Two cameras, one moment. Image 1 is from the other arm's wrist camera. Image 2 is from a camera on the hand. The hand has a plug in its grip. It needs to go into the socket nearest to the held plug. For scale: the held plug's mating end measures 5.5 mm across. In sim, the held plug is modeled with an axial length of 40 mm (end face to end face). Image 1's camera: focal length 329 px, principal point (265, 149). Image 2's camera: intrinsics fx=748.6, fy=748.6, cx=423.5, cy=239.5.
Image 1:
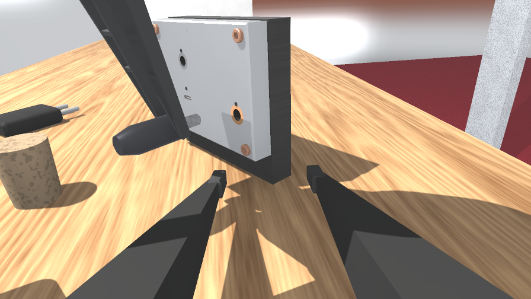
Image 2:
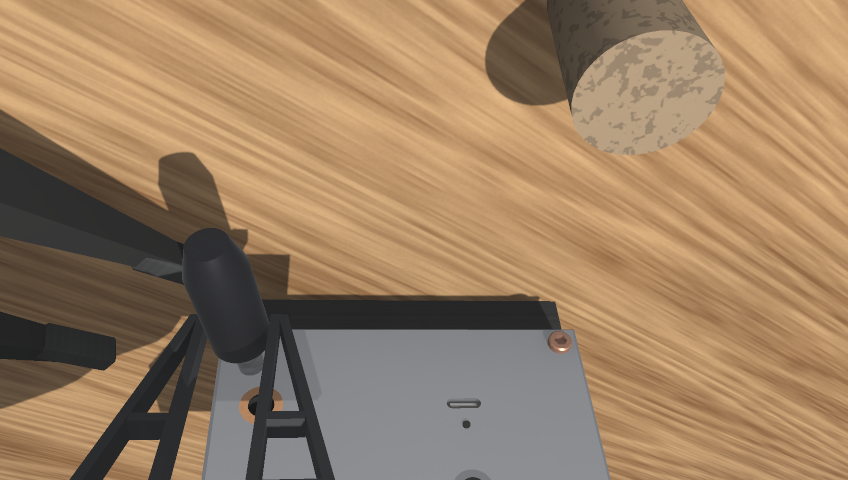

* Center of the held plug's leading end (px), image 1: (198, 118)
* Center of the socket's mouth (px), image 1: (237, 115)
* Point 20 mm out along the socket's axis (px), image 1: (204, 125)
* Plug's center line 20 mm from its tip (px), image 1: (161, 131)
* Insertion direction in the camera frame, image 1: [0.74, -0.30, 0.60]
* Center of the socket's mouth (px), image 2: (261, 405)
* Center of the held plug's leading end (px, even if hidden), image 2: (252, 366)
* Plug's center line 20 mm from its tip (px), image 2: (231, 311)
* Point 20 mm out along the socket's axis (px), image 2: (255, 358)
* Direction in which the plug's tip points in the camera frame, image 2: [0.03, 0.67, 0.75]
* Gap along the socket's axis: 23 mm
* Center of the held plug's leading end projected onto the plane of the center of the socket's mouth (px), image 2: (259, 419)
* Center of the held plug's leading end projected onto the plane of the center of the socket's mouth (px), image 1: (236, 107)
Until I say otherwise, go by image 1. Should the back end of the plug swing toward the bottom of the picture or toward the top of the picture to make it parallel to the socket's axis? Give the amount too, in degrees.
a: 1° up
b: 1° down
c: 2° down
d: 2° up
d
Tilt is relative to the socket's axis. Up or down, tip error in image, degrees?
Up 2°
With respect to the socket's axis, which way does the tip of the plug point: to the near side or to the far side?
Far side
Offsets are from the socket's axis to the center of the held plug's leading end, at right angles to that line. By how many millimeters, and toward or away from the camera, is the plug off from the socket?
1 mm toward the camera.
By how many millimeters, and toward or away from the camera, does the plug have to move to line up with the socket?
1 mm away from the camera.
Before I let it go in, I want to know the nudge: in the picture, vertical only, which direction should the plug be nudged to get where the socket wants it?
Down
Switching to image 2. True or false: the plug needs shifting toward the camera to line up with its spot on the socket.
False
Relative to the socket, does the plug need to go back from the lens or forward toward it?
Back from the lens, 4 mm.
